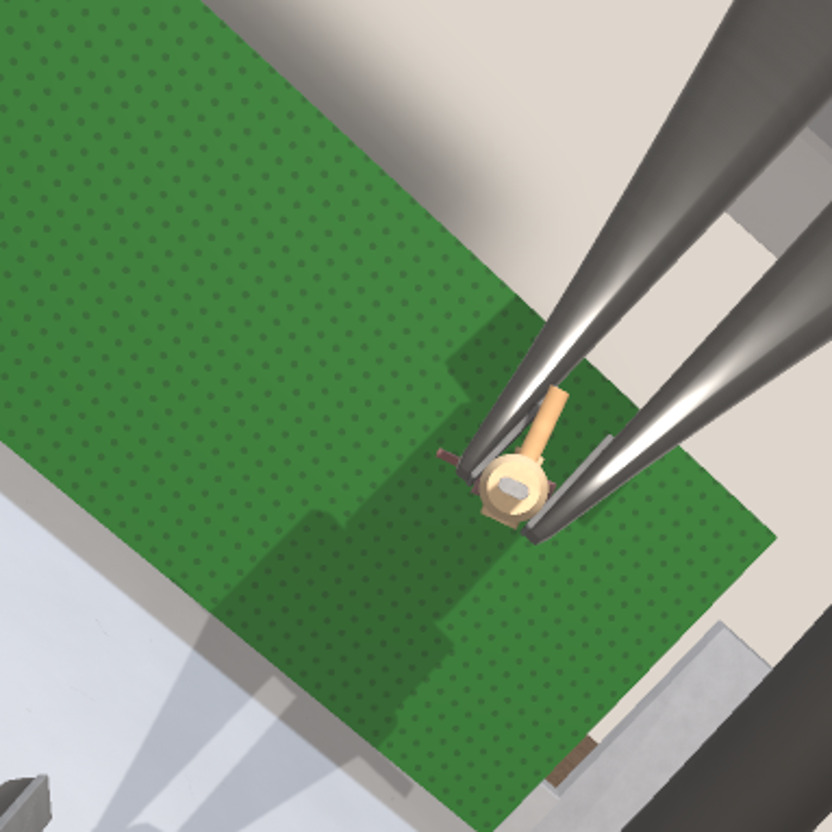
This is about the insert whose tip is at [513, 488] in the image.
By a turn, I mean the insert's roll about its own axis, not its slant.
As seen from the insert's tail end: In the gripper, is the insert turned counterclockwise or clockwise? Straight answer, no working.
clockwise

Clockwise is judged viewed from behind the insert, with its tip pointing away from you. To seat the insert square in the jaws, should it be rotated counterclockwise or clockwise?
counterclockwise
